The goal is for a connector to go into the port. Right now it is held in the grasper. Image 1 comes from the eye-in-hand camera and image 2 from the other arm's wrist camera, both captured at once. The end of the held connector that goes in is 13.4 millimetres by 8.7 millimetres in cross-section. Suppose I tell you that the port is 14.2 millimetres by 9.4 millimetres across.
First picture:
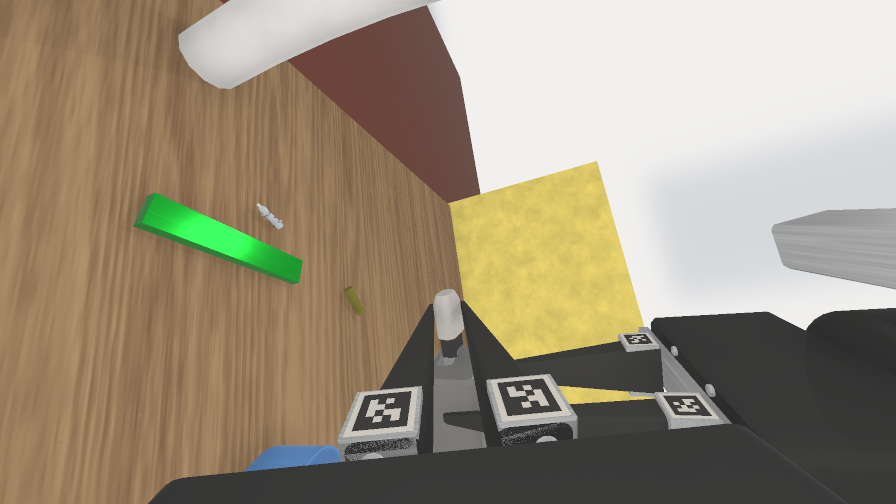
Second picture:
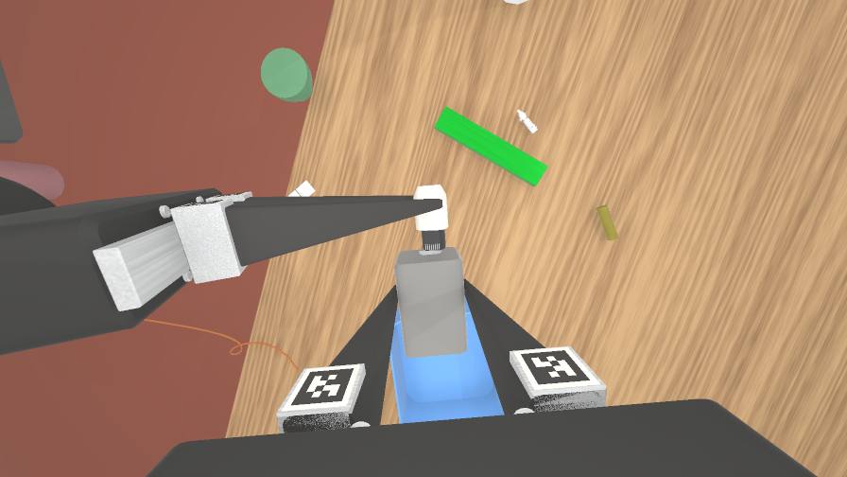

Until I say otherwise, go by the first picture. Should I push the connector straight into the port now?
Not yet. Swing the connector's back end 2° right, pivoting on its tip. Roll it 13° counterclockwise, as seen from its back end. Move the connector 5 mm left and 1 mm toward the camera. Then guide it straight in.
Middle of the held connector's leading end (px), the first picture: (454, 352)
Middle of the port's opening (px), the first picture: (447, 359)
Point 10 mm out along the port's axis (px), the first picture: (445, 343)
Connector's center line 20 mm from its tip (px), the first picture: (449, 321)
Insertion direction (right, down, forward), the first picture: [0.11, 0.98, 0.17]
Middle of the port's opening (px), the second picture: (430, 252)
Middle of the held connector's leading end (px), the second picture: (434, 248)
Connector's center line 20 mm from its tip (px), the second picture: (431, 216)
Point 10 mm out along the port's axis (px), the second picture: (429, 236)
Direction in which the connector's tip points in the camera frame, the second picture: [0.09, 0.97, 0.21]
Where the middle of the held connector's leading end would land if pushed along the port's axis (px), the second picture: (434, 253)
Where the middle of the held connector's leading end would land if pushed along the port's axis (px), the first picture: (455, 357)
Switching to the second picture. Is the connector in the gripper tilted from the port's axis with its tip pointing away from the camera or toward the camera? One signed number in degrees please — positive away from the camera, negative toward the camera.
-2
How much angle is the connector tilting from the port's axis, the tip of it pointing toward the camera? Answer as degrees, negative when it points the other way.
2
